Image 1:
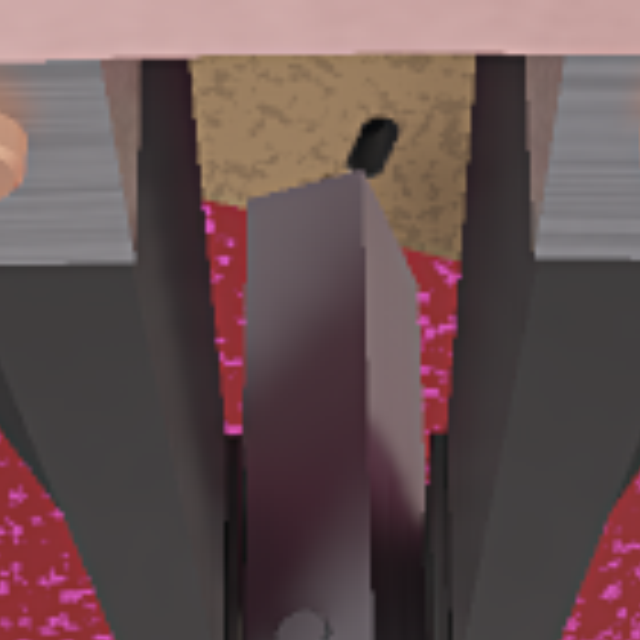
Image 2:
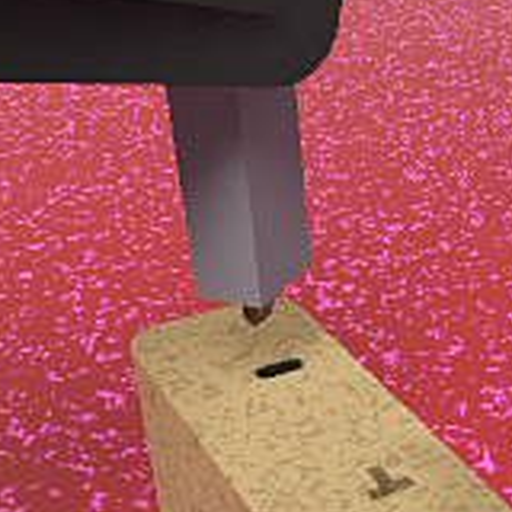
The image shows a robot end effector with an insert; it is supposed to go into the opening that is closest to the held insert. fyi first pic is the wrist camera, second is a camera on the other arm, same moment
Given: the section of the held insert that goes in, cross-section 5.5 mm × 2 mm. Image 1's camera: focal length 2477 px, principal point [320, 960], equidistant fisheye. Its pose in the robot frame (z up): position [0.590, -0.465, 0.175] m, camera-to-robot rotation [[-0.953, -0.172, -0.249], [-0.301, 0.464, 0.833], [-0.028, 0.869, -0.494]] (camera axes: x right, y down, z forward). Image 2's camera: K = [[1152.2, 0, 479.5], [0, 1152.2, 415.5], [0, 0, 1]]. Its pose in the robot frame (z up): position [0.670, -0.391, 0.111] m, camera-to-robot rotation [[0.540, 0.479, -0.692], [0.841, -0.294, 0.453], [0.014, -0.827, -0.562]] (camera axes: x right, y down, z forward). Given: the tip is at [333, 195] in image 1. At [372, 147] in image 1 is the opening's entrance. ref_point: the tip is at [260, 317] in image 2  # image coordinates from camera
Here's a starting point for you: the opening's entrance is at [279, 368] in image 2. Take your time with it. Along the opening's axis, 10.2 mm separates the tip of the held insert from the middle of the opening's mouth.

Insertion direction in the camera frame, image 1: [0.03, -0.87, 0.49]
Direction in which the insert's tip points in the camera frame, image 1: [0.00, -0.87, 0.48]
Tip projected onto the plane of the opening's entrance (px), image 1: [337, 103]
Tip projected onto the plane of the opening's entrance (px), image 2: [267, 389]

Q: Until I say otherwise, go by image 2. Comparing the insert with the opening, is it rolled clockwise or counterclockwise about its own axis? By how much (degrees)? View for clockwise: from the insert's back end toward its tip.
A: 37 degrees counterclockwise

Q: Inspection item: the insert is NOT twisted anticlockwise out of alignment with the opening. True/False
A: False

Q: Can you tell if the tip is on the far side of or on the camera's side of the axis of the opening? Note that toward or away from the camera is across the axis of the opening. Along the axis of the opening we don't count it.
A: Camera's side
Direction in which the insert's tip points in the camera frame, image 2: [0.00, 0.84, 0.54]

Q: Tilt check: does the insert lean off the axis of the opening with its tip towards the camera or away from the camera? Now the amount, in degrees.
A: 2 degrees towards

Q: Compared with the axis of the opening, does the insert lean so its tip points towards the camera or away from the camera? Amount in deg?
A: 2 degrees towards
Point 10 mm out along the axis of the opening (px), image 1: [370, 237]
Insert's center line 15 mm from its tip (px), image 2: [246, 199]

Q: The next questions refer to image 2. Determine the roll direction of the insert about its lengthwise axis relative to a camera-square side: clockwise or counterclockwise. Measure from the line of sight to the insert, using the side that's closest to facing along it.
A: Clockwise

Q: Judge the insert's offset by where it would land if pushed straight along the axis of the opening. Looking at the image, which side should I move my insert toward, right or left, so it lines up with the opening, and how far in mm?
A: Right, 1.7 mm

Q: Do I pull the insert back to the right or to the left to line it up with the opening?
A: right
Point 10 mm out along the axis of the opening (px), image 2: [272, 299]
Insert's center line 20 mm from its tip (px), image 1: [335, 400]

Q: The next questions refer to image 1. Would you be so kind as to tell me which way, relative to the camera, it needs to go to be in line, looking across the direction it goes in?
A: Away from the camera
